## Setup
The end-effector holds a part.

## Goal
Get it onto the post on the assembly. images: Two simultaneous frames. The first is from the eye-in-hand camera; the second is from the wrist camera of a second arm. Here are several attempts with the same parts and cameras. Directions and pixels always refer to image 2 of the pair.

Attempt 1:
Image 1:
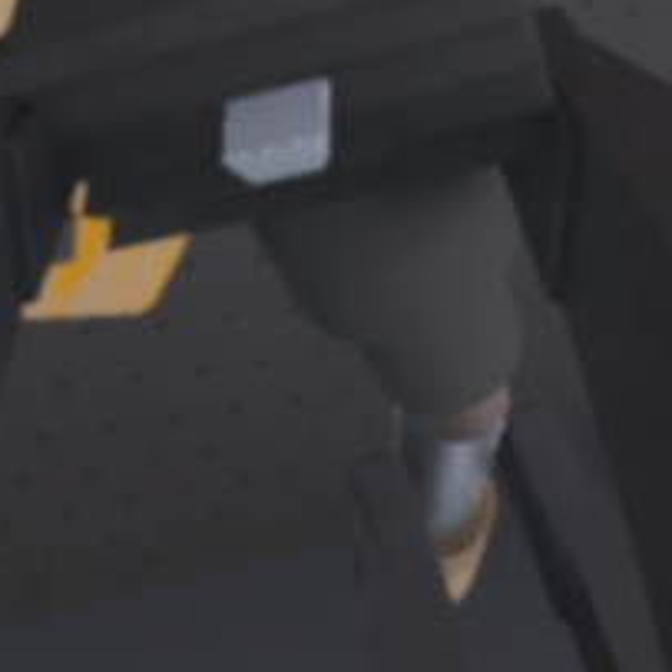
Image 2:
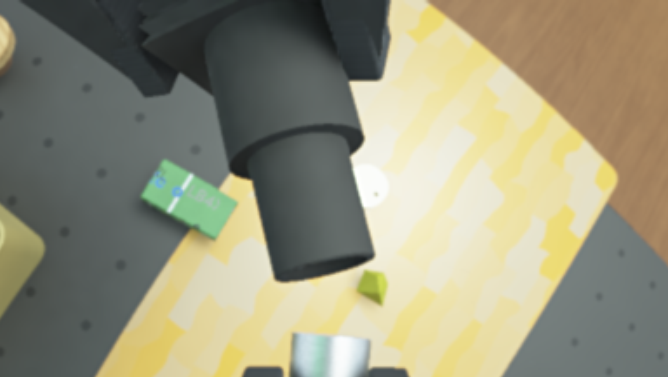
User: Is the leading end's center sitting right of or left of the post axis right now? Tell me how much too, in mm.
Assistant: Left, 2.4 mm

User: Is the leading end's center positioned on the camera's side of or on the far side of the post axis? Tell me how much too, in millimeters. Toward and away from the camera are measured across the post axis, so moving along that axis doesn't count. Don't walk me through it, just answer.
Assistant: Far side, 0.4 mm

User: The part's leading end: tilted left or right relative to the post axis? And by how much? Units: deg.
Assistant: Right, 19 degrees

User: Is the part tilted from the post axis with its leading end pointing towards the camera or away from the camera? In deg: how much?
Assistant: Towards, 5 degrees
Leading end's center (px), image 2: (325, 269)

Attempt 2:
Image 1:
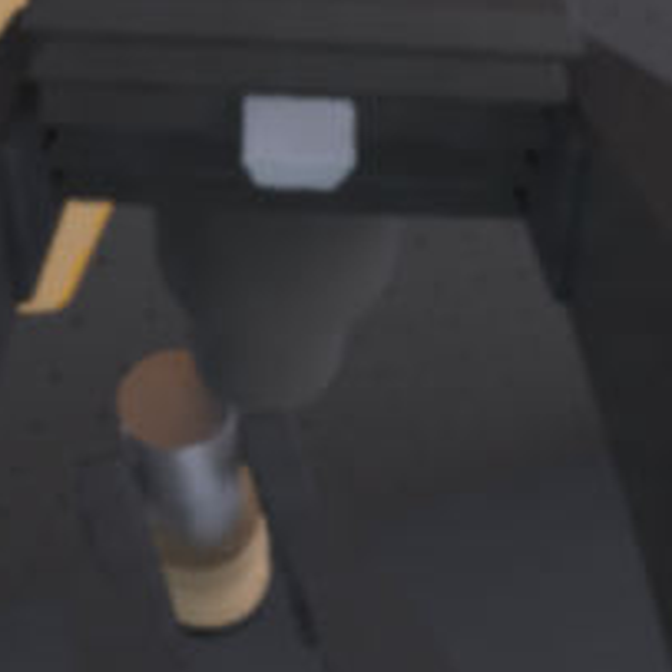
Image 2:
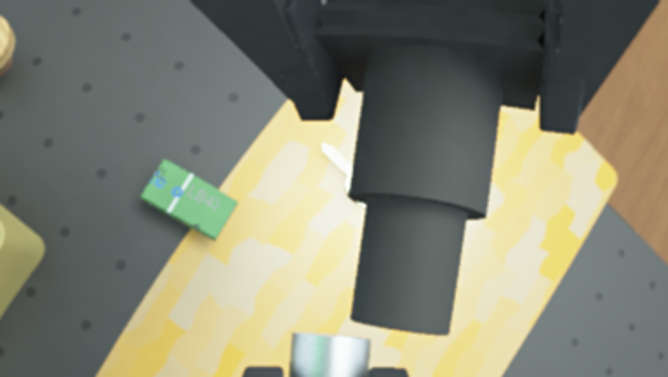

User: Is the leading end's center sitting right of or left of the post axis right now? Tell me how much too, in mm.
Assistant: Right, 13.1 mm

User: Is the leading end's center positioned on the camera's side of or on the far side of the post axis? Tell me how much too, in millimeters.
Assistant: Far side, 4.0 mm

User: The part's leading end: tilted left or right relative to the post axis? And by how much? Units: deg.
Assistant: Left, 3 degrees

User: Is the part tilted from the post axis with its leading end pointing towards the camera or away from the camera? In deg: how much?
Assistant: Away, 4 degrees
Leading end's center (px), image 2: (399, 327)

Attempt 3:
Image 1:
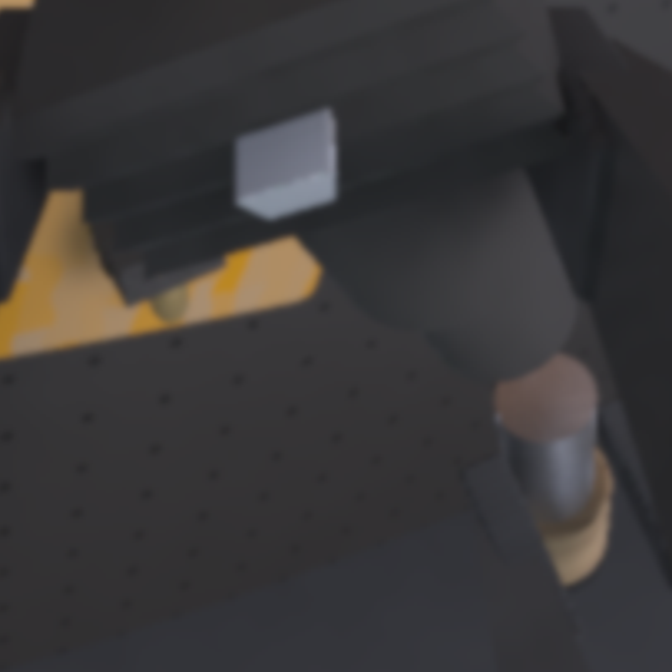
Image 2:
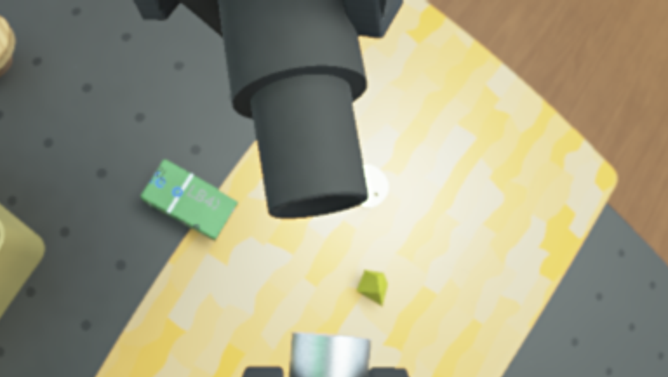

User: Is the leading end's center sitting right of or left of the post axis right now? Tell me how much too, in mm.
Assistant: Left, 4.7 mm

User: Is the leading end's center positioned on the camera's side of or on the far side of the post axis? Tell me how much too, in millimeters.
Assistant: Far side, 1.7 mm

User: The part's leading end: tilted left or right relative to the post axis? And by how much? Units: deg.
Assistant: Right, 15 degrees

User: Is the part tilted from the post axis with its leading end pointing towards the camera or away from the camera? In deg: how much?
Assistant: Towards, 1 degree
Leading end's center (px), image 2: (319, 207)

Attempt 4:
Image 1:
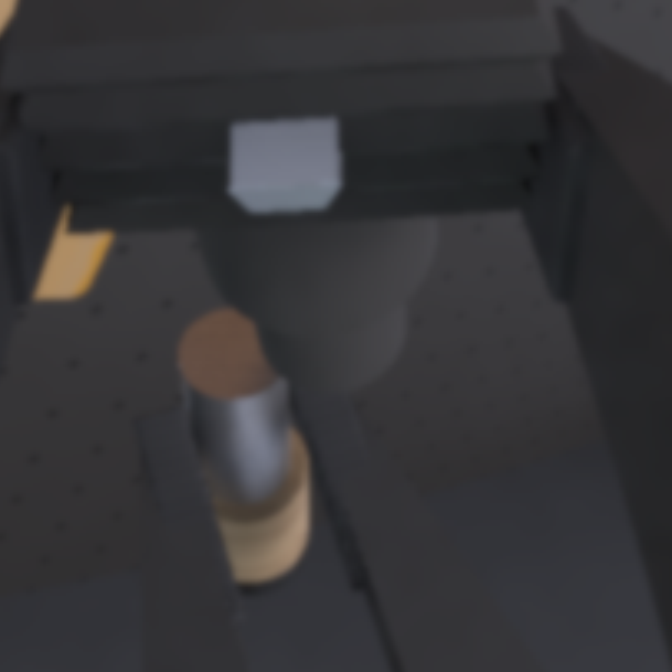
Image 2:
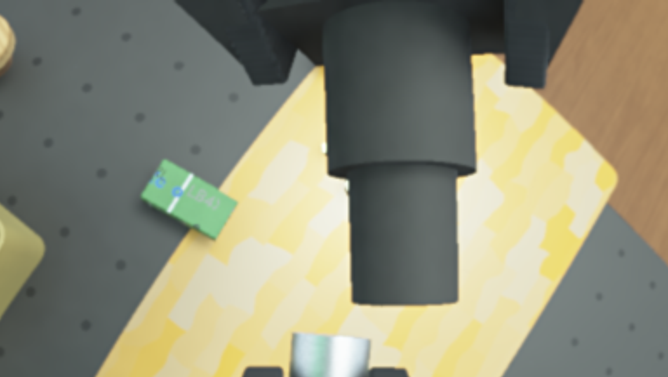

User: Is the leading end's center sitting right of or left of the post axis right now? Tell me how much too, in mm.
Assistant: Right, 13.3 mm

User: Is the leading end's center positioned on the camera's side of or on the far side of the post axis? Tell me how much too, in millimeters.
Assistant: Camera's side, 3.5 mm

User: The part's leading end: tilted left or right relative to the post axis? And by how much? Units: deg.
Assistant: Right, 7 degrees

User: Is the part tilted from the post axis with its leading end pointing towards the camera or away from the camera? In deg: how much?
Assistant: Away, 6 degrees
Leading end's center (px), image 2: (405, 302)

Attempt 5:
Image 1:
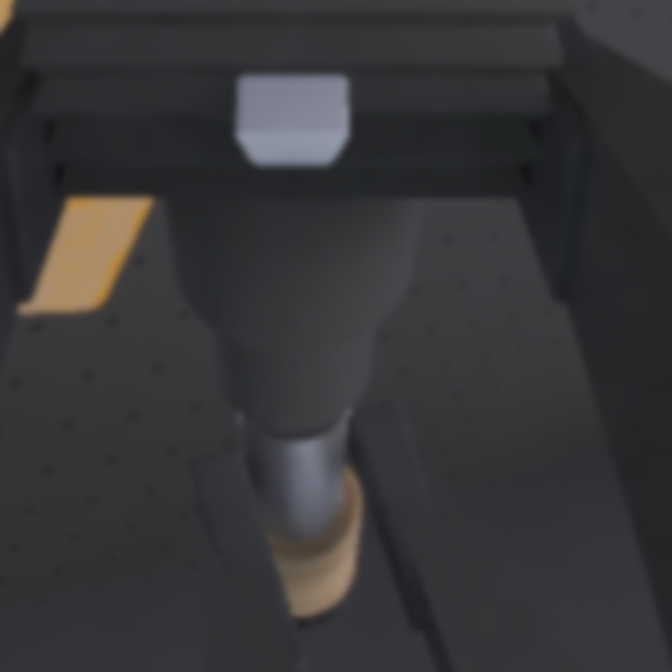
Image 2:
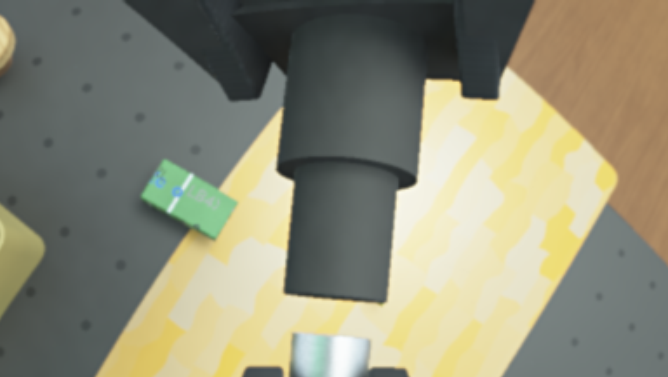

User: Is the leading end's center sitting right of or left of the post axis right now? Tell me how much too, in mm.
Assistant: 0.0 mm

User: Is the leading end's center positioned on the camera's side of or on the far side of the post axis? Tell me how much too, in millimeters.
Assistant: 0.0 mm

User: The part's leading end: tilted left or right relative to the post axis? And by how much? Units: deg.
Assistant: 0 degrees

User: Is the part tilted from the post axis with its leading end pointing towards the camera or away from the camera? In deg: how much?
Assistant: 0 degrees
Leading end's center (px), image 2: (335, 298)
